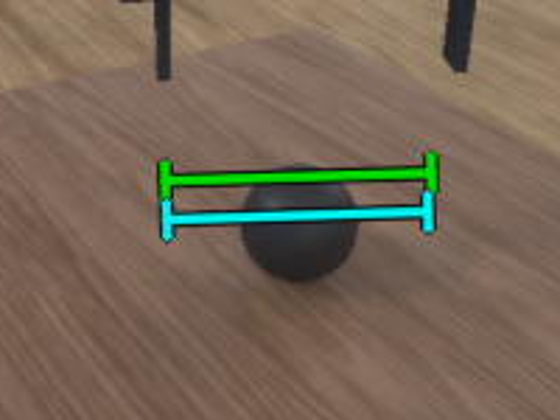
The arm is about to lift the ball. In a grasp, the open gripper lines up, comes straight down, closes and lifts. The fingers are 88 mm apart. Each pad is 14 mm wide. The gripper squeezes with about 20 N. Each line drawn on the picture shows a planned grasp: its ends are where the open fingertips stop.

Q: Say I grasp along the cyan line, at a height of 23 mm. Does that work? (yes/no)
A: yes
